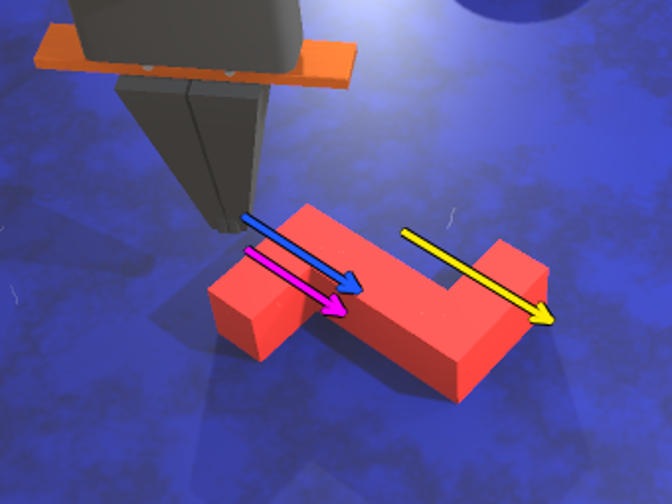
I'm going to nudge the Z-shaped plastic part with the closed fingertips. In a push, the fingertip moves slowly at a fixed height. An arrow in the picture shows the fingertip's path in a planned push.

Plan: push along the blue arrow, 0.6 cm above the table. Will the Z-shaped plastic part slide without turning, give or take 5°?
Yes.
